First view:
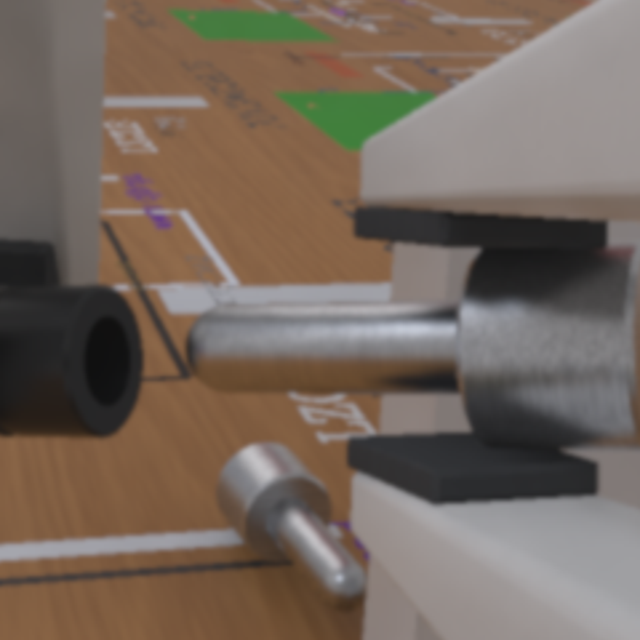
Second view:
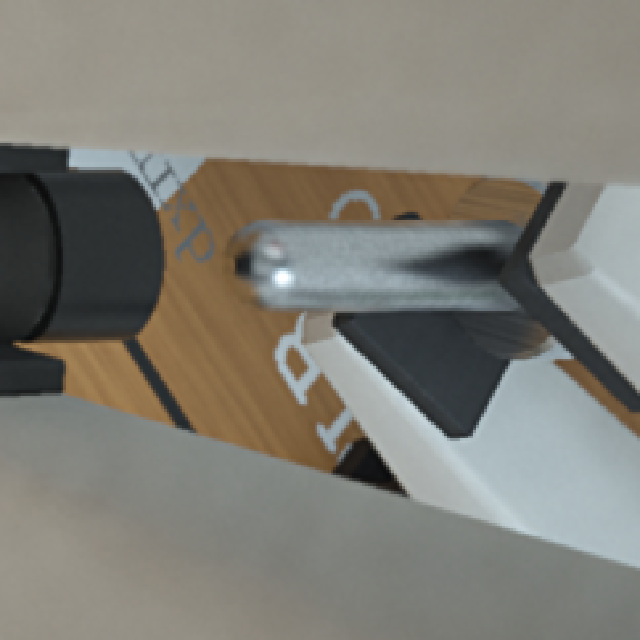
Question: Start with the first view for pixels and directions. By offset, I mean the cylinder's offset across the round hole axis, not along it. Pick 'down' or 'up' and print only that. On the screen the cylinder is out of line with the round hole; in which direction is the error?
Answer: up
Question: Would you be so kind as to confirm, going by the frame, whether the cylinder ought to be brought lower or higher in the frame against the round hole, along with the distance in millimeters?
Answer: Lower, 1.0 mm
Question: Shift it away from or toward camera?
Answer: Away
